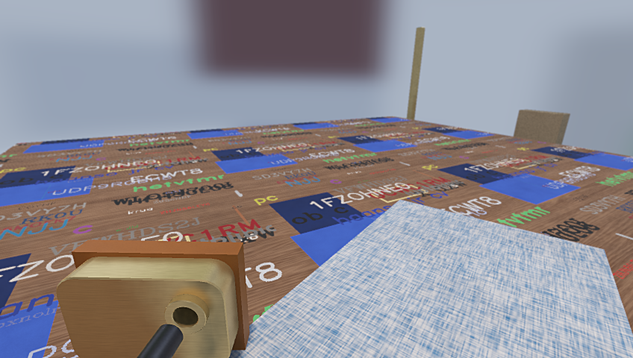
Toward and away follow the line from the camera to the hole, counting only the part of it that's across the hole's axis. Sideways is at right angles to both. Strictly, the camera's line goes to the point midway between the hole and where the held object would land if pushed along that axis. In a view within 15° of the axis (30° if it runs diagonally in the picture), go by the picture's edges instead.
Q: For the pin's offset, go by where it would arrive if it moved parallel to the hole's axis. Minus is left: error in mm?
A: -2.0 mm
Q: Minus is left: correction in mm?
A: 2.0 mm
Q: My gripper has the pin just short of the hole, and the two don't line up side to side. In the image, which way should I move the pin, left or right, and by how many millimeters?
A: Right, 2.0 mm
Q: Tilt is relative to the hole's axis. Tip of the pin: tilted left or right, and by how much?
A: Right by 4°
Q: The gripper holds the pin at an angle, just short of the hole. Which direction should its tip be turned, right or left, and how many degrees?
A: Left, 4 degrees
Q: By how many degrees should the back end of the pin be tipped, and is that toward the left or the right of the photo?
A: 4°, toward the right.
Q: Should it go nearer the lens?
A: No
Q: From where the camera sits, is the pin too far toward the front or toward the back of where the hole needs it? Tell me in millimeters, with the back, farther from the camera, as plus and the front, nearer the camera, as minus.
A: -3.5 mm
